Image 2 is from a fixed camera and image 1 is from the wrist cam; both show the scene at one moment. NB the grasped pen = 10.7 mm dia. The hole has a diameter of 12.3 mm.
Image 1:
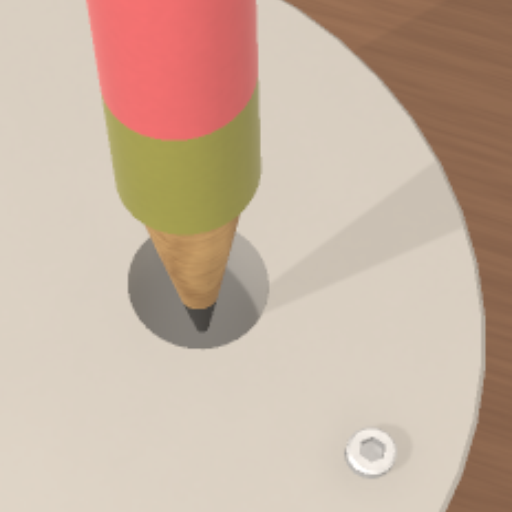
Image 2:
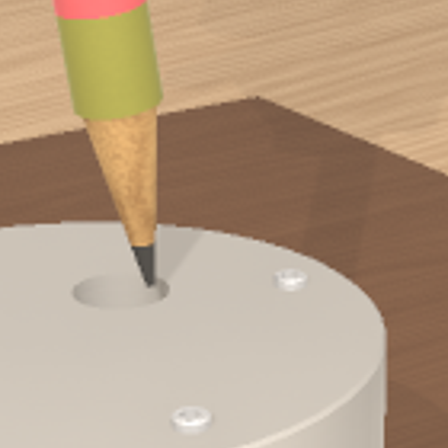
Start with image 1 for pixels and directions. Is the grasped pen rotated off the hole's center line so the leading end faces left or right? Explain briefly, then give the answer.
Leading end at (202, 326)
30 mm back along its center line: (183, 122)
If it were straight, that would be at (239, 140)
The difference has a component of 58.5 px left
At about 14.31 px/mm, that's 58.5 / 14.31 = 4.1 mm
Its top leans asin(4.1 / 30) = 8° that way, so its leading end points right
So: Right
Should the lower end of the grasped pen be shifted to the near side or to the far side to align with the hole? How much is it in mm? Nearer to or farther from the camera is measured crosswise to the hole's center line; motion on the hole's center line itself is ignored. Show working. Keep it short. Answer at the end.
Image 1: leading end at (202, 326), hole at (198, 284)
Image 2: leading end at (150, 285), hole at (121, 290)
Let g be the gap along the axis, d the offset away from image 1's camera, and s the offset to the right in image 1
s ≈ 1.0 mm
In image 1 it looks -3.4 mm out along the axis: 0.46 g + 0.89 d - 0.01 s = -3.4
In image 2 it looks 0.5 mm out along the axis: 0.93 g + 0.3 d + 0.22 s = 0.5
Solving: g = 1.8 mm, d = -4.8 mm
So: Far side, 4.8 mm
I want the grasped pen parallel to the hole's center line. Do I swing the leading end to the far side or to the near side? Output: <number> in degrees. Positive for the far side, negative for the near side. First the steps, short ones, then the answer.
Leading end at (202, 326)
30 mm back along its center line: (183, 122)
If it were straight, that would be at (239, 140)
The difference has a component of 9.3 px to the far side
At about 12.65 px/mm, that's 9.3 / 12.65 = 0.7 mm
Its top leans asin(0.7 / 30) = 1° that way, so its leading end points to the near side
So: 1
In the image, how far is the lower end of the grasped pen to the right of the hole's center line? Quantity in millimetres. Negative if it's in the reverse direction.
1.0
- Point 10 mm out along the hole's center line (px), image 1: (208, 228)
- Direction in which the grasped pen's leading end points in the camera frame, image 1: [0.12, 0.33, 0.94]
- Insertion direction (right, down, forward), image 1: [-0.01, 0.28, 0.96]
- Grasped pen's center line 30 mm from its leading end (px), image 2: (109, 53)
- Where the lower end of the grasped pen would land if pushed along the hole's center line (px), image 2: (151, 298)
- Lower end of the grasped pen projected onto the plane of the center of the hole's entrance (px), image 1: (200, 336)
